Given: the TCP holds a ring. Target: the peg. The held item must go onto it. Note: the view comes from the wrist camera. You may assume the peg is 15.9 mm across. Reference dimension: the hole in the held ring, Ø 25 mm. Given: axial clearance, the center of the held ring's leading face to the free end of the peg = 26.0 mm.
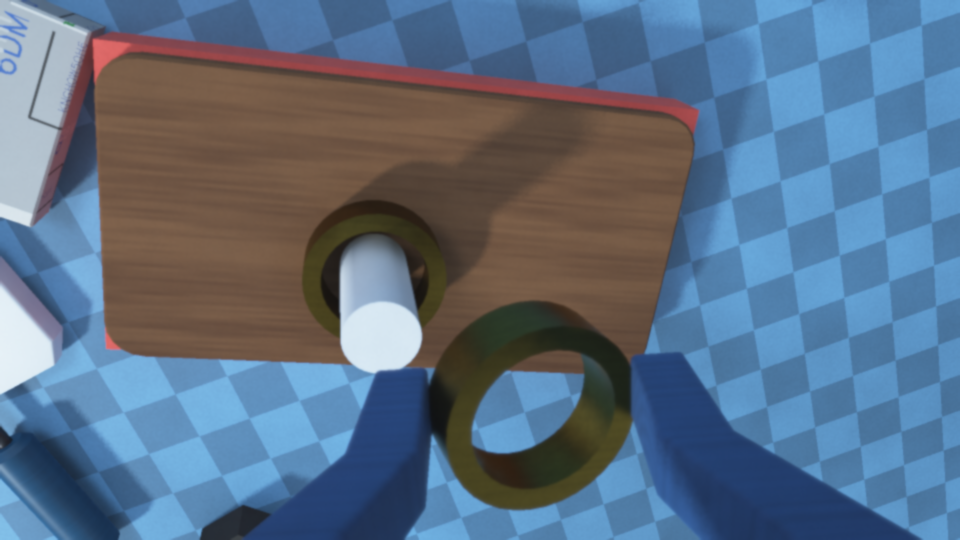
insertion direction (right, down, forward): [-0.17, -0.38, 0.91]
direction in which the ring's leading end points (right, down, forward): [-0.35, -0.34, 0.87]
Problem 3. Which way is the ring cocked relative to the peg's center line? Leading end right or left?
left
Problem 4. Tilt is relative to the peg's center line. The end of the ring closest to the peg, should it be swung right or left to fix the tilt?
It should be swung right.
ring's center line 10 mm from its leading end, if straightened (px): [532, 422]
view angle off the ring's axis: 37°
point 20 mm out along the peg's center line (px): [387, 391]
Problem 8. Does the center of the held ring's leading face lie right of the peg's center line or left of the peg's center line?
right
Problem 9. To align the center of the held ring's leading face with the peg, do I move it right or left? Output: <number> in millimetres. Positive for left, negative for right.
22.1
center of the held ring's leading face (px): [518, 389]
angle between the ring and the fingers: 20°
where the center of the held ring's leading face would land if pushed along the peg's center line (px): [491, 322]
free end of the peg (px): [381, 338]
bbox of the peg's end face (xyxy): [340, 302, 421, 373]
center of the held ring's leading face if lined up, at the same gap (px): [389, 410]
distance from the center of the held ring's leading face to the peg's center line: 22.3 mm
